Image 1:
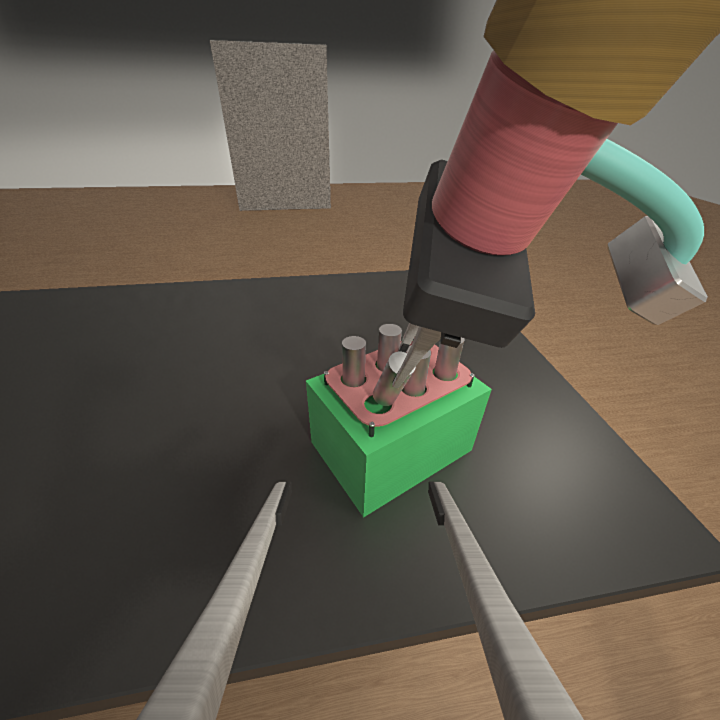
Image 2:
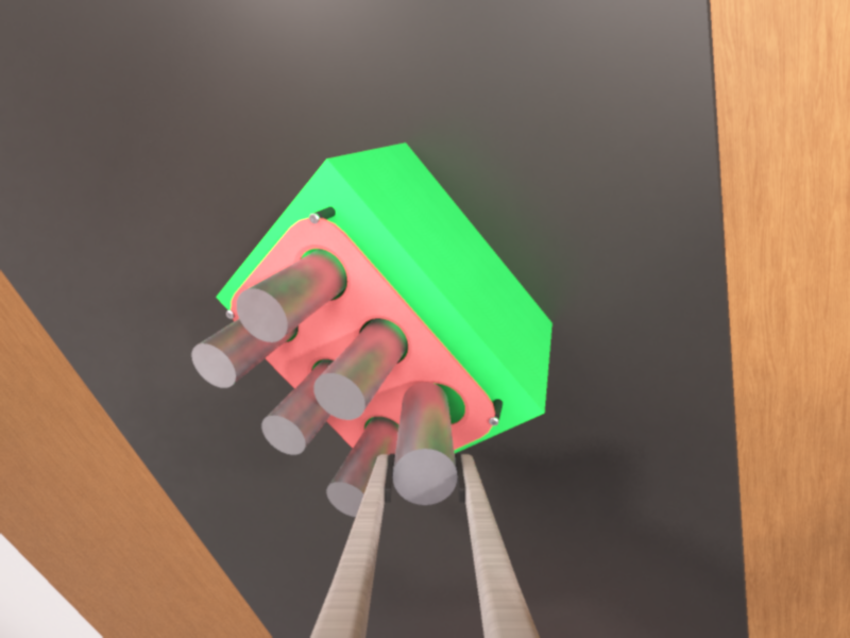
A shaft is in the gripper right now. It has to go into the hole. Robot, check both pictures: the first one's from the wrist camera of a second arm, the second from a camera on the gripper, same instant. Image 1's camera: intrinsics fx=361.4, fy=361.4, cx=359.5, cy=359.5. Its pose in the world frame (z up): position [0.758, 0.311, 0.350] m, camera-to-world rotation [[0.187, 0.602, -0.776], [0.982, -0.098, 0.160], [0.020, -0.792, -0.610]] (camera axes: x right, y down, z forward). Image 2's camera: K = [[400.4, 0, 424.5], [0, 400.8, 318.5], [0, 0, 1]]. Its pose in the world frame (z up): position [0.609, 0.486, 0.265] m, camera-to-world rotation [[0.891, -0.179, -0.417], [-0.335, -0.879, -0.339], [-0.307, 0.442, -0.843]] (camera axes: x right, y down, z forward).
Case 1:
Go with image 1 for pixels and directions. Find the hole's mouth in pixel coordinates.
[378, 403]
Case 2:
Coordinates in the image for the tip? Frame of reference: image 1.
[384, 395]
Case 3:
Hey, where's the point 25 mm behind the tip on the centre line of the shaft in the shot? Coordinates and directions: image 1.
[391, 382]
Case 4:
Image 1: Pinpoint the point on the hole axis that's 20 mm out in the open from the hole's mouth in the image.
[379, 387]
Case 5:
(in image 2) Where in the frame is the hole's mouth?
[439, 406]
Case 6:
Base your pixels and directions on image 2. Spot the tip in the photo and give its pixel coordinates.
[425, 403]
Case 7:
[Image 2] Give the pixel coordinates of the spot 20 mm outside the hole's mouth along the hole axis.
[427, 433]
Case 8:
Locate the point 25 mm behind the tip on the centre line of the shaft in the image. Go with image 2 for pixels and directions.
[425, 430]
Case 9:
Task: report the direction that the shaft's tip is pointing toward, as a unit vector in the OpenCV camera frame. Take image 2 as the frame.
[0.00, -0.25, 0.97]
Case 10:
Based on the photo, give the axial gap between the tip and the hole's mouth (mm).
6
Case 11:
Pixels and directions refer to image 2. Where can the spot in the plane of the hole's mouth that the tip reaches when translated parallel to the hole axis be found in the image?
[428, 396]
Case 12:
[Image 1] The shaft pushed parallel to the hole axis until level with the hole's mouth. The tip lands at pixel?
[384, 399]
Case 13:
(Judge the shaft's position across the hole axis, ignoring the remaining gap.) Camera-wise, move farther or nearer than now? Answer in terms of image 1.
Nearer
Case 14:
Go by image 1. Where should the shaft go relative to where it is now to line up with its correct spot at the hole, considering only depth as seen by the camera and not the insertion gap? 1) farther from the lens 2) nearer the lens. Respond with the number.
2
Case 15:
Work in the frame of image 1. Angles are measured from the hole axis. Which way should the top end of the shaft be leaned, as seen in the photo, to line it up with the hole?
Left
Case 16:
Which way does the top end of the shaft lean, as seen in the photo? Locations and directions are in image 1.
Right
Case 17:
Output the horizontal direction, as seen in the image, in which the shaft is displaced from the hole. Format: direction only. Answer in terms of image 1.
right
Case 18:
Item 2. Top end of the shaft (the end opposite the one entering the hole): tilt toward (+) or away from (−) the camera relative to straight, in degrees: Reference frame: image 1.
19°
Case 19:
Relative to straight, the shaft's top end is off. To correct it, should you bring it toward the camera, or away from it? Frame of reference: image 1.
away
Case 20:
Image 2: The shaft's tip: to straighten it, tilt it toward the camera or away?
Toward, by 19°.
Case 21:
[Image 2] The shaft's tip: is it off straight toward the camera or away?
Away, by 19°.
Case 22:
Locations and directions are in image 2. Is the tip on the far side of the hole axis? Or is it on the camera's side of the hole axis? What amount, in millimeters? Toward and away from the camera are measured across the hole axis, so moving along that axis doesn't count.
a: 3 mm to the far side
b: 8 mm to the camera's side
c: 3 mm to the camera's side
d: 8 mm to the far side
c
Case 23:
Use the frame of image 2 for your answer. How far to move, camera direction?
3 mm away from the camera.
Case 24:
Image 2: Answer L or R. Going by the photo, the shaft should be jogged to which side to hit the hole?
R
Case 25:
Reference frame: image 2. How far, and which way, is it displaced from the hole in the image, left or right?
7 mm left
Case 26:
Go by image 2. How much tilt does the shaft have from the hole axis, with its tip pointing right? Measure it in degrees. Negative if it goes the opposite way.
-12
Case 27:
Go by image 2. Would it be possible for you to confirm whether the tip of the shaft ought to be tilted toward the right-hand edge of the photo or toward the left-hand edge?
It ought to be tilted toward the right-hand edge.
